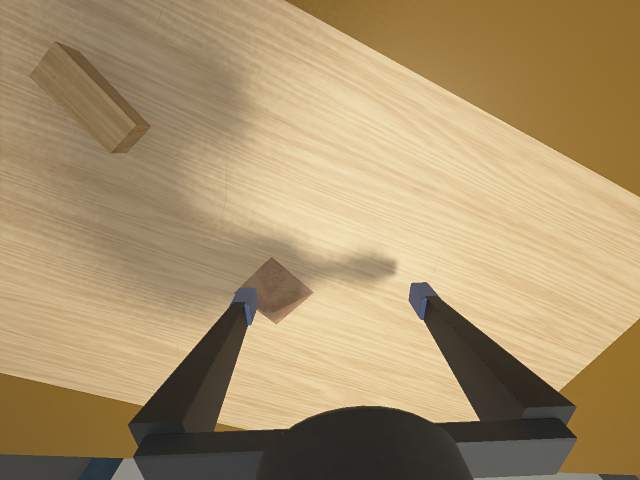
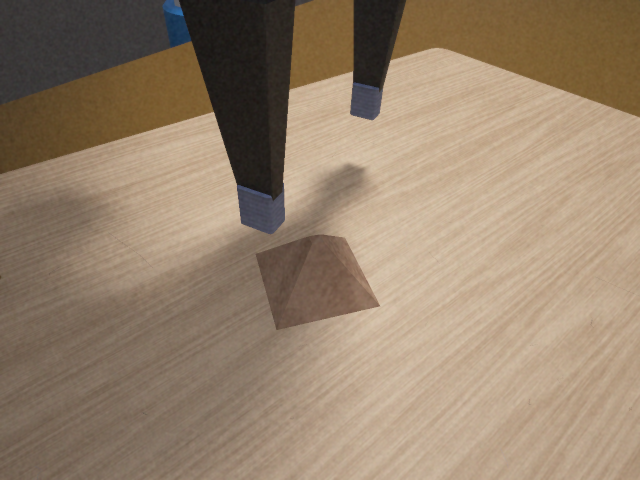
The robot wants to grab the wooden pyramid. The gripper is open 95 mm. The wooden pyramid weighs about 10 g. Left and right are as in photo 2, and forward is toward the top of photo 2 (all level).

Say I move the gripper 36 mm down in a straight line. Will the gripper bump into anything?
Yes.
